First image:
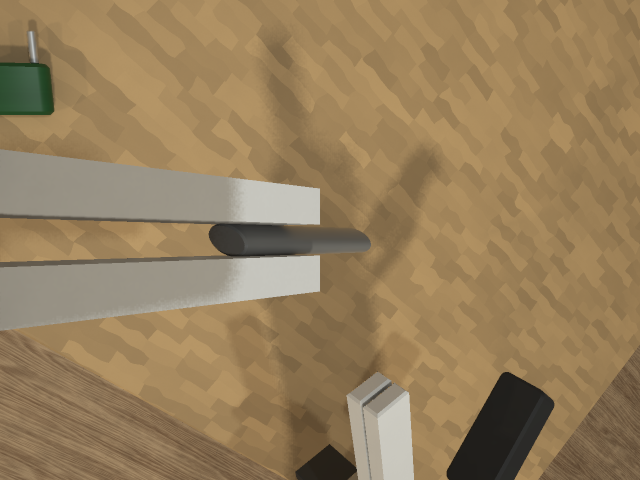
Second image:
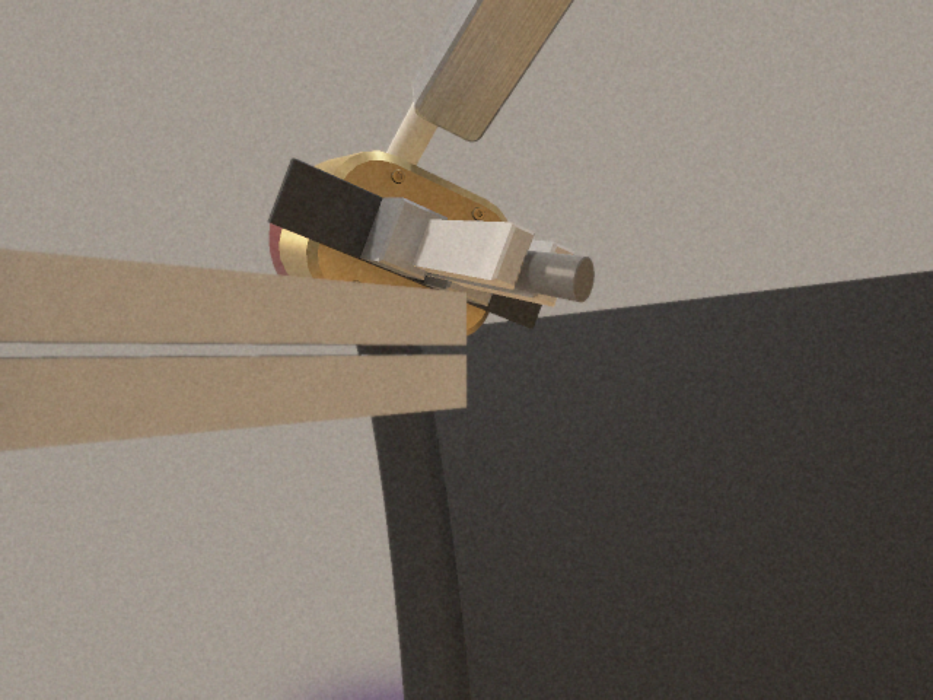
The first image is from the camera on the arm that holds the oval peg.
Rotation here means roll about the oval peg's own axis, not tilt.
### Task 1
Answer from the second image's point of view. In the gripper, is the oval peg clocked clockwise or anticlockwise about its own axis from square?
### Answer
anticlockwise
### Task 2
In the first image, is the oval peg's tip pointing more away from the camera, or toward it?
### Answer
away
